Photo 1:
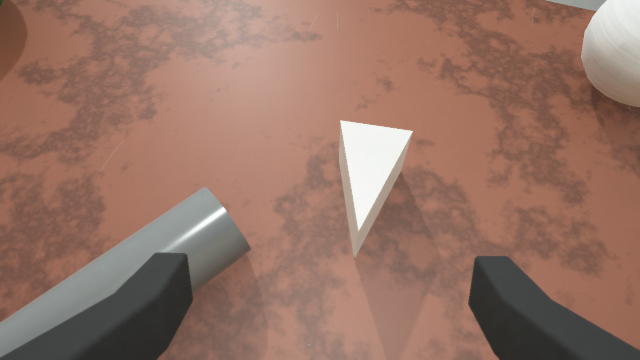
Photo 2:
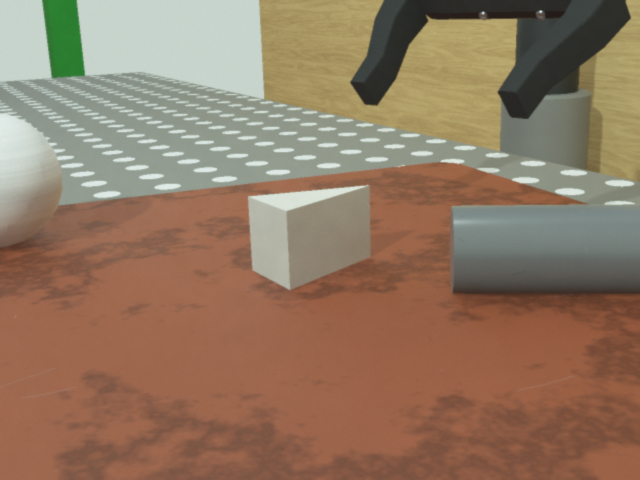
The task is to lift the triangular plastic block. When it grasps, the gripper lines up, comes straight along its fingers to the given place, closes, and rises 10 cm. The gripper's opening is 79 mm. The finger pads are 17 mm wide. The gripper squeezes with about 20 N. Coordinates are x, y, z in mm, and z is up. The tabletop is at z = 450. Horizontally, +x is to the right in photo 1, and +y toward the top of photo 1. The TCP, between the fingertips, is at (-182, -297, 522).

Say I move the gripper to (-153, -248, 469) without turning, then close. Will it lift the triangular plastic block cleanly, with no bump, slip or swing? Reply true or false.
true

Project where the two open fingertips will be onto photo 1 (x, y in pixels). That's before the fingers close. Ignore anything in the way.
(304, 205) and (477, 207)
